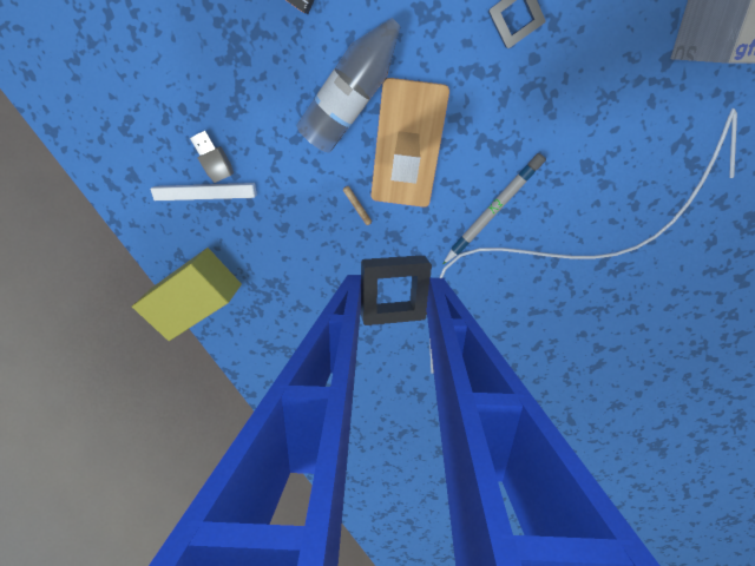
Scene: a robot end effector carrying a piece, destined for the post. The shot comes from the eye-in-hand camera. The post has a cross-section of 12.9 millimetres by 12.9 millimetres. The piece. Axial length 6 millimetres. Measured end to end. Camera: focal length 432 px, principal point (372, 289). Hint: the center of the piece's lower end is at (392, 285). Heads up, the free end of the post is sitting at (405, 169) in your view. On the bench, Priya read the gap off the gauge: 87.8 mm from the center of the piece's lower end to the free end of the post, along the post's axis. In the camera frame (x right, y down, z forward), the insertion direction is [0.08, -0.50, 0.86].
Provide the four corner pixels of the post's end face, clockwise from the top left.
(394, 154), (420, 157), (416, 183), (391, 180)

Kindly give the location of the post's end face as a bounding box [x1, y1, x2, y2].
[391, 154, 420, 183]

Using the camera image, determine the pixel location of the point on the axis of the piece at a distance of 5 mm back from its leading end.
(395, 293)

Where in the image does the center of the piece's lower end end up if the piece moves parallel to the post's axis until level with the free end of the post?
(399, 202)

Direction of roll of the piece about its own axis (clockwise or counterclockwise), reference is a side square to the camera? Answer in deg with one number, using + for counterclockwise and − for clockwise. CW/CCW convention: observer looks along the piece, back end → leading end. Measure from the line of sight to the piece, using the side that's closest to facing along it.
-25

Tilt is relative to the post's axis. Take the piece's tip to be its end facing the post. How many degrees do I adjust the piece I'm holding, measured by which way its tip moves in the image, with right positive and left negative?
16°

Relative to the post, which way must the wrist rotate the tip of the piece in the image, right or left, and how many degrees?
Right, 16 degrees

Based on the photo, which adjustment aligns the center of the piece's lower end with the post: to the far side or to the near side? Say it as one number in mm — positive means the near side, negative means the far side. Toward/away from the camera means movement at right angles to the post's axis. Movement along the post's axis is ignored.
+18

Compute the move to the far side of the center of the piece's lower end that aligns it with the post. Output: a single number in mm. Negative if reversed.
-18

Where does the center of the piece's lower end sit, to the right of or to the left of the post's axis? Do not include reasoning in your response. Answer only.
Left

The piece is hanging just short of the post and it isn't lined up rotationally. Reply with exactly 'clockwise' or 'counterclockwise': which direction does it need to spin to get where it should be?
clockwise
